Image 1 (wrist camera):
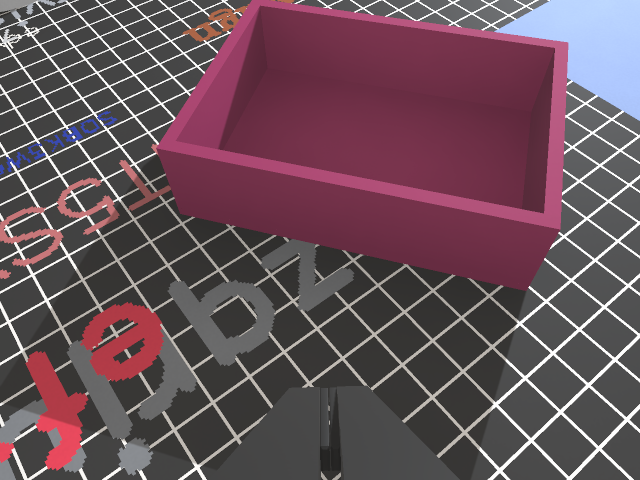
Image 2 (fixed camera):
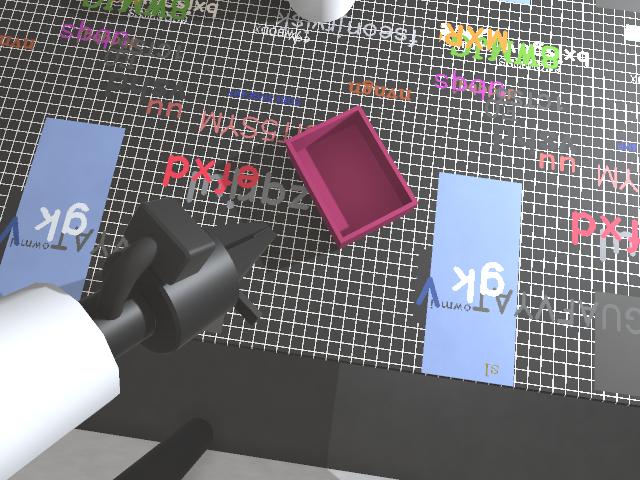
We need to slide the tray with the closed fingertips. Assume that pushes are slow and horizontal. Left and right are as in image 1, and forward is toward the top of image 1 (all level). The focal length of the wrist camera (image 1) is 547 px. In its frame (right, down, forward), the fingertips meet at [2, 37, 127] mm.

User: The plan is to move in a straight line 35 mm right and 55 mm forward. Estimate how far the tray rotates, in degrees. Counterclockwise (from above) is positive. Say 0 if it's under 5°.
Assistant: 13

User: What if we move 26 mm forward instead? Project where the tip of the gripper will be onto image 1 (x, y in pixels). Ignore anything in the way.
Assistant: [327, 298]

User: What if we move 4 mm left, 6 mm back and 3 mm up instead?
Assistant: [311, 421]
